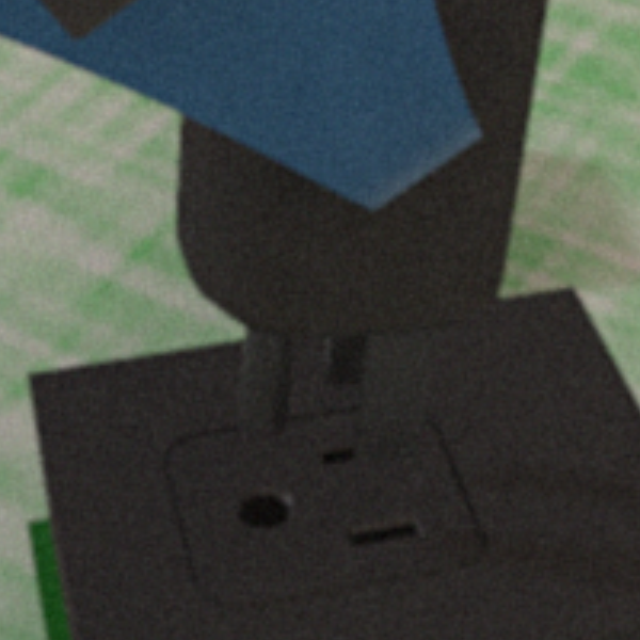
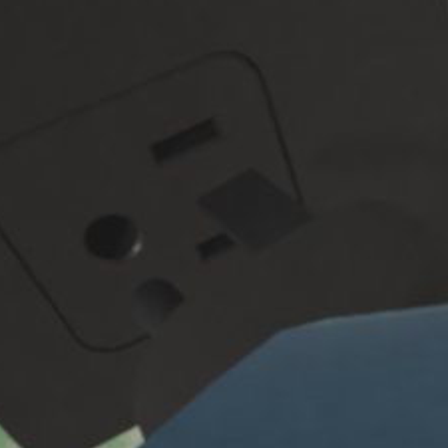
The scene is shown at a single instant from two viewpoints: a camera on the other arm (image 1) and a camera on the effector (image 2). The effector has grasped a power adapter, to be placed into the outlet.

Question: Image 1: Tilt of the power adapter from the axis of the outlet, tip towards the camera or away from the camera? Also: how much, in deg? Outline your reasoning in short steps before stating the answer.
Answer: If it were straight, the power adapter would be seen about 50° from end-on
It's seen about 54° from end-on
Its tail end leans 54 - 50 = 4° away from the camera, so its tip points towards the camera
Final answer: Towards, 4°

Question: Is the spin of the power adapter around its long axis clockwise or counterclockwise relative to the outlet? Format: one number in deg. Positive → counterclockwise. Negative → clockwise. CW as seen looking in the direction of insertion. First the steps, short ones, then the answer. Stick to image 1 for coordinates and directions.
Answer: Across its tip, its midline runs from [238, 427] to [399, 416]
Matched to the outlet, that would run from [238, 427] to [399, 416]
So it's rolled about 0°
Final answer: 0
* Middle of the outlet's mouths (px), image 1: [320, 498]
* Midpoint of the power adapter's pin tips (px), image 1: [319, 422]
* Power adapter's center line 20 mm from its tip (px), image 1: [337, 249]
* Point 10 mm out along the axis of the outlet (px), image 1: [318, 424]
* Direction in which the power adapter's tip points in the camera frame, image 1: [-0.08, 0.81, 0.58]
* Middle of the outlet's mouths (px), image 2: [165, 215]
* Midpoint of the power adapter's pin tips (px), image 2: [203, 267]
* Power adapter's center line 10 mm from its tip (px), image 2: [255, 316]
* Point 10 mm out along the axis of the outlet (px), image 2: [201, 267]
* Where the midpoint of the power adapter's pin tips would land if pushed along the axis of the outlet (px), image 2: [166, 214]
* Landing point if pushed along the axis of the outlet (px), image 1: [322, 498]

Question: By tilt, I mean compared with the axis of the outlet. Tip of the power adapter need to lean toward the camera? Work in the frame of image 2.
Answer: Yes

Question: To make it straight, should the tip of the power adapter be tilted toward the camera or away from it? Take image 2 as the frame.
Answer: The tip should be tilted 2° toward the camera.
